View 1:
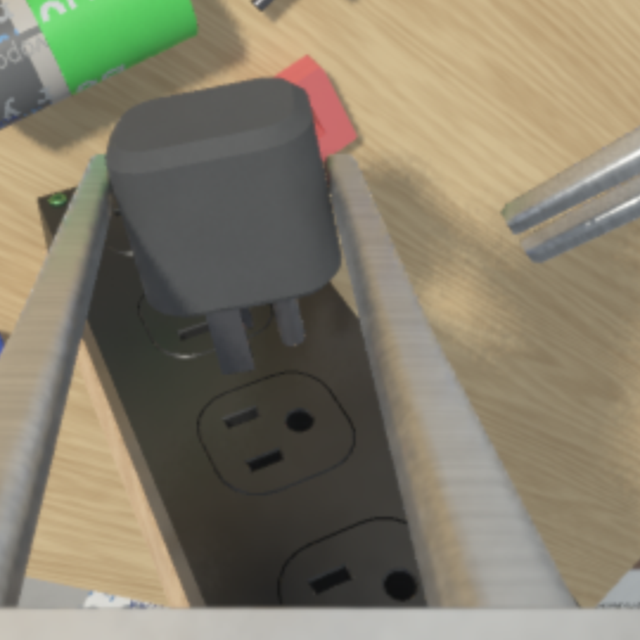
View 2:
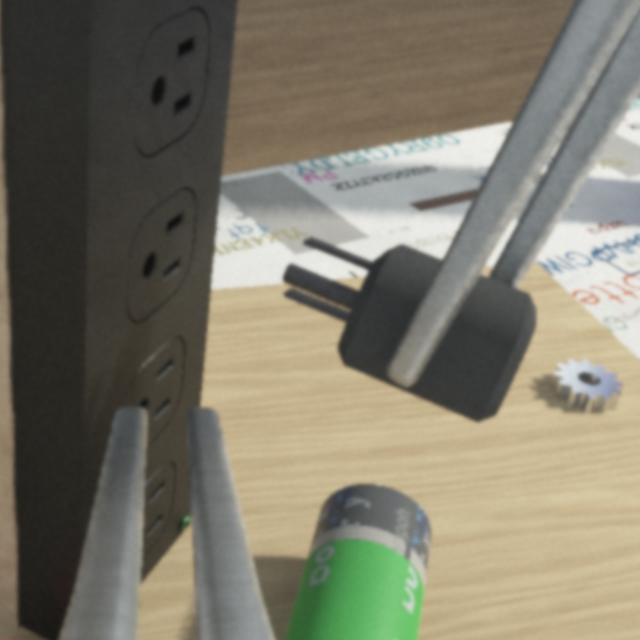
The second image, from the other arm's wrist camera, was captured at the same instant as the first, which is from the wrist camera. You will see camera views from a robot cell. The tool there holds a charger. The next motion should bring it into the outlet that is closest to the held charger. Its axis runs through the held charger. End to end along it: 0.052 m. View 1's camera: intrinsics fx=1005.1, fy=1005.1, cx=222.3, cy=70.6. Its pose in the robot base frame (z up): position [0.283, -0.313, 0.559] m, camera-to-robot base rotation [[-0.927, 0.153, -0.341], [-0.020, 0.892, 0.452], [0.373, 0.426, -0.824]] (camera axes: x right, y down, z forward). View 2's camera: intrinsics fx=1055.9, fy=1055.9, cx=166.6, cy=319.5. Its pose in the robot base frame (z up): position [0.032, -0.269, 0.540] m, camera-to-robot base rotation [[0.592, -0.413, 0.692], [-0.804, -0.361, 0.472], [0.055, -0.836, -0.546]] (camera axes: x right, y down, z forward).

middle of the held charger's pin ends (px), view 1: (264, 344)
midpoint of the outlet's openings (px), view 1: (275, 429)
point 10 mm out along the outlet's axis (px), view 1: (272, 396)
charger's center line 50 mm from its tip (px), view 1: (206, 121)
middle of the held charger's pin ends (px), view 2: (291, 268)
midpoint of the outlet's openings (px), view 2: (162, 255)
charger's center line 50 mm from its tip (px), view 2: (508, 357)
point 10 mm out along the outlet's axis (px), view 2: (200, 267)
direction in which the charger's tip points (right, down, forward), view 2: [-0.89, -0.39, 0.24]
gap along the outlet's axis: 31.1 mm
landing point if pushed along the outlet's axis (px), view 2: (170, 229)
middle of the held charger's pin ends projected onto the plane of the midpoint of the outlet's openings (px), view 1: (273, 453)

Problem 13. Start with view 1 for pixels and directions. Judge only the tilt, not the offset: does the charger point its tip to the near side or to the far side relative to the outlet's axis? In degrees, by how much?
near side, 6°

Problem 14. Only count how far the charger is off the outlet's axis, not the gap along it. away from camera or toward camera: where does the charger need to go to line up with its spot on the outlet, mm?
away from camera, 6.3 mm

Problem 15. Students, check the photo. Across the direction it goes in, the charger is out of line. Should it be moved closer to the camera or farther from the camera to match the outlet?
Farther

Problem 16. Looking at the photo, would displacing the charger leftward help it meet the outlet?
No

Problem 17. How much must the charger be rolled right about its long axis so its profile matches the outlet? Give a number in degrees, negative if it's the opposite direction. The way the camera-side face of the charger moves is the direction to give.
22

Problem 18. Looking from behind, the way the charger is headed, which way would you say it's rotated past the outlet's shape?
Clockwise.
